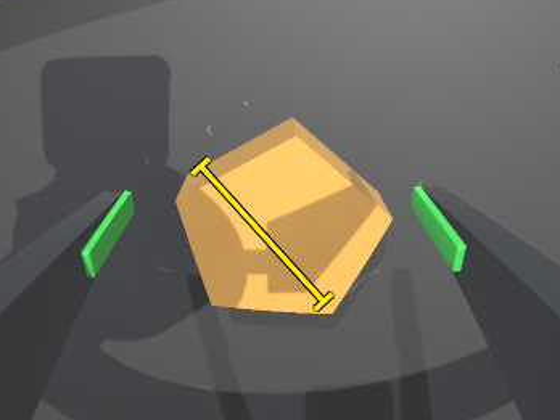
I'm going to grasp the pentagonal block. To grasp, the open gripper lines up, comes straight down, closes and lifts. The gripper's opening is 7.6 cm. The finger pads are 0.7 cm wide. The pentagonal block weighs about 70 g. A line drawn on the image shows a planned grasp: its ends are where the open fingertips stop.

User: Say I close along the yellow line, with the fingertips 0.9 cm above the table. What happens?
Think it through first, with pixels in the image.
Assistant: Open fingertips: [200, 166] and [323, 301]
Way in: clear.
The fingers overlap it by 1.3 cm from their tips.
Width at the pads: 7.0 cm
Once gripped, the pads press on it about 20° from head-on.
Weight: about 70 g
Center of mass: [281, 227], 0.9 cm horizontally from the middle of where it's gripped
The pads can hold that.
Answer: It's held firmly, and lifts cleanly.
